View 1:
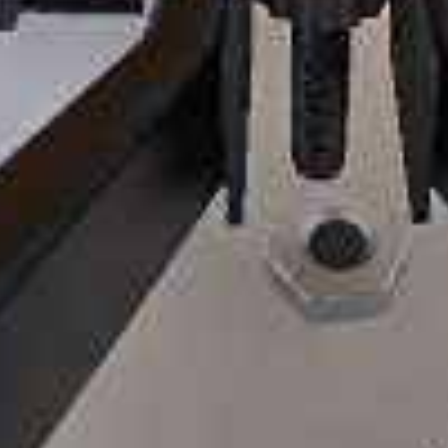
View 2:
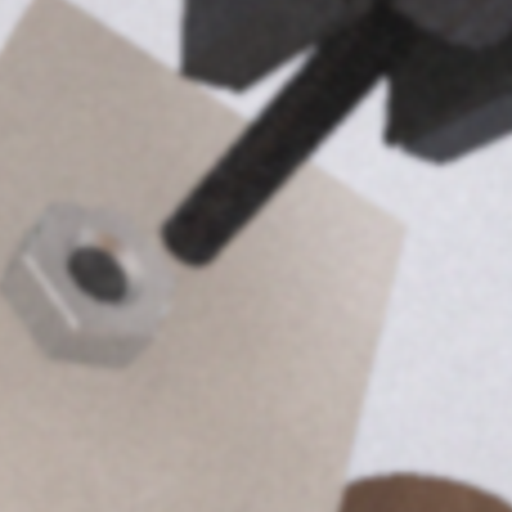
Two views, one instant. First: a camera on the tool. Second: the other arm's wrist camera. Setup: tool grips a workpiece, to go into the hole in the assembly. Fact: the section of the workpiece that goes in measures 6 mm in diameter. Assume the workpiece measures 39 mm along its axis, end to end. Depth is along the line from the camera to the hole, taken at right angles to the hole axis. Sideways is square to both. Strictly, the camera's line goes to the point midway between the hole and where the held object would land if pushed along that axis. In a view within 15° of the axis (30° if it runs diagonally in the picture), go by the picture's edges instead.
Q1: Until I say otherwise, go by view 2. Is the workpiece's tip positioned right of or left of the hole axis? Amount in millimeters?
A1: 4.2 mm right

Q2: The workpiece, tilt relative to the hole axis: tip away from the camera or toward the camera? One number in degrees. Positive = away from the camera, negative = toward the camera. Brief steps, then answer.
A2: Tip at [185, 244]
20 mm back along its center line: [319, 95]
If it were straight, that would be at [321, 103]
The difference has a component of 4.9 px away from the camera
At about 7.08 px/mm, that's 4.9 / 7.08 = 0.7 mm
Its back end leans asin(0.7 / 20) = 2° that way, so its tip points toward the camera
Answer: -2

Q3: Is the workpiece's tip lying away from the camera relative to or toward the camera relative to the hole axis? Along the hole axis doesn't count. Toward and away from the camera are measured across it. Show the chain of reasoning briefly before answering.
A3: View 2: tip at [185, 244], hole at [104, 267]
View 1: tip at [318, 161], hole at [337, 239]
Let g be the gap along the axis, d the offset away from view 2's camera, and s the offset to the right in view 2
s ≈ 4.2 mm
In view 2 it looks 6.5 mm out along the axis: 0.73 g + 0.68 d - 0.01 s = 6.5
In view 1 it looks 8.7 mm out along the axis: 0.51 g - 0.73 d + 0.45 s = 8.7
Solving: g = 10.7 mm, d = -1.9 mm
Answer: toward
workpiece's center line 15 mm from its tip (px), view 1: [320, 84]
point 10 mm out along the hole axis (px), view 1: [340, 194]
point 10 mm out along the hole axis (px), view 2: [157, 208]
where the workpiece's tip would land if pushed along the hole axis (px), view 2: [126, 305]
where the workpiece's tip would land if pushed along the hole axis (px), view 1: [317, 211]
